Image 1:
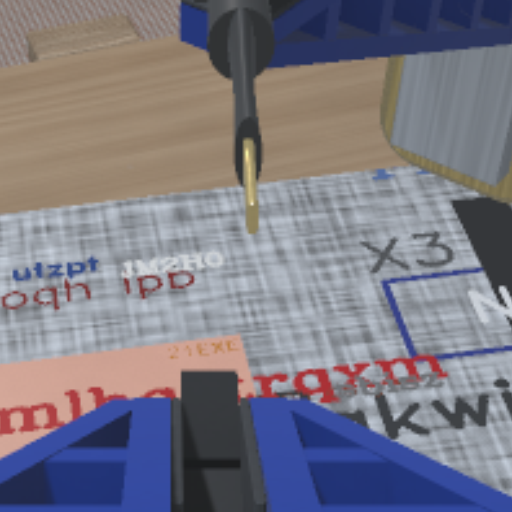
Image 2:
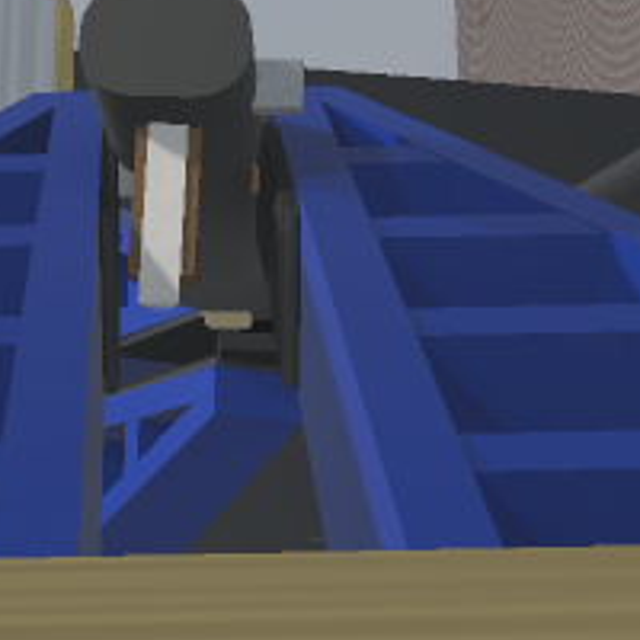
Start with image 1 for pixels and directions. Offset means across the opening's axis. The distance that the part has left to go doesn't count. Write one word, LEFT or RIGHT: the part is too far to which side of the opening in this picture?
RIGHT
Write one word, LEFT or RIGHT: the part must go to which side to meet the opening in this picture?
LEFT
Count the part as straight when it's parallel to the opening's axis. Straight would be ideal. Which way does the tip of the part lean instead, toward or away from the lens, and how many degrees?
Away from the lens, 5°
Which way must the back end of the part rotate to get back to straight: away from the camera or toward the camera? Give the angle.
Away from the camera, 5°
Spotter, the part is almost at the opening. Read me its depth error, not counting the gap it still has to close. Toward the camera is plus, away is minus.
+3.5 mm
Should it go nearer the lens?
No
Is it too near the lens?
Yes
